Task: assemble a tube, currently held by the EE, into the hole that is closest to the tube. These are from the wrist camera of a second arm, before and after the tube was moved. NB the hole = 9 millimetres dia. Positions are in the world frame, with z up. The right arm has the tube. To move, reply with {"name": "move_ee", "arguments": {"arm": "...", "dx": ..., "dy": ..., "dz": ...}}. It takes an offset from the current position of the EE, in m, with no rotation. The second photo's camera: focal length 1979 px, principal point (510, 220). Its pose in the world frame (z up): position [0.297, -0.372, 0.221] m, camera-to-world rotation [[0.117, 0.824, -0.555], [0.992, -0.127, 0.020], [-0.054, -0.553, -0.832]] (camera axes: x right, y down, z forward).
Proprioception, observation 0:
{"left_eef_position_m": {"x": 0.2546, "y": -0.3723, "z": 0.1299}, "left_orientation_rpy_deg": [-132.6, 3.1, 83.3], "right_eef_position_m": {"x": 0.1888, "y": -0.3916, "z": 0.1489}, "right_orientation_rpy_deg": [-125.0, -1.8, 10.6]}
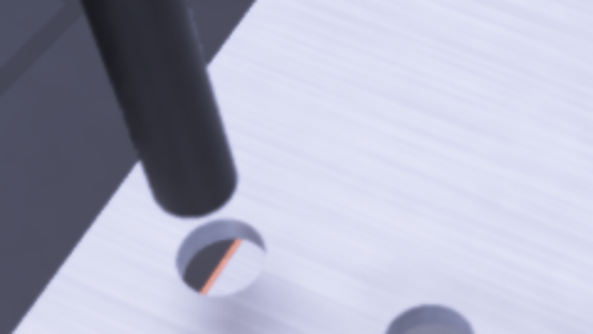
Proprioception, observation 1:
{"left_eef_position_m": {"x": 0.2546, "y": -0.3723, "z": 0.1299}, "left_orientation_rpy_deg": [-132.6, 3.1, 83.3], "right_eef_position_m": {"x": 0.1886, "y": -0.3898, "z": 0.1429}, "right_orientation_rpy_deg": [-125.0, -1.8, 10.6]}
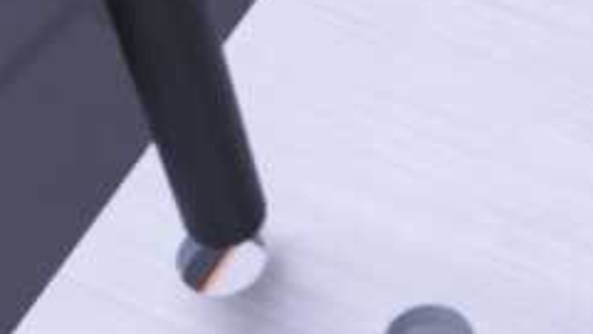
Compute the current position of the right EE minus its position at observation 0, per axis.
{"x": -0.0002, "y": 0.0018, "z": -0.0060}
